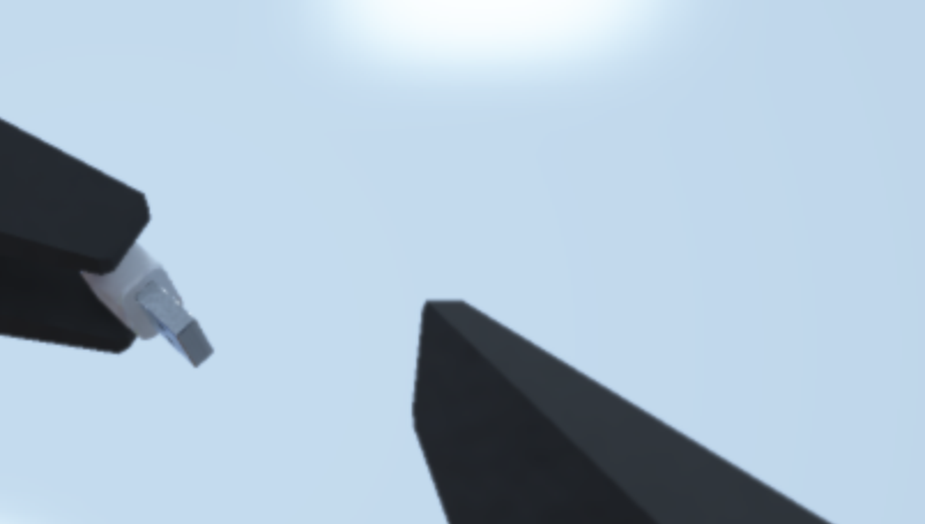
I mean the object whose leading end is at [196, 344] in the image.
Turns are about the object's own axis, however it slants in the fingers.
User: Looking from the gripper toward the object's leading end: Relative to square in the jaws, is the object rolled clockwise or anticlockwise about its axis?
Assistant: clockwise

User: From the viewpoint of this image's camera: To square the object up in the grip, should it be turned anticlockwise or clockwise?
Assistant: clockwise

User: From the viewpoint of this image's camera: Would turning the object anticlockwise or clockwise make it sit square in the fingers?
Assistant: clockwise

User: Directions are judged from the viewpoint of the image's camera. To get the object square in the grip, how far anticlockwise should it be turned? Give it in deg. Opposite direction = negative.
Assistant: -15
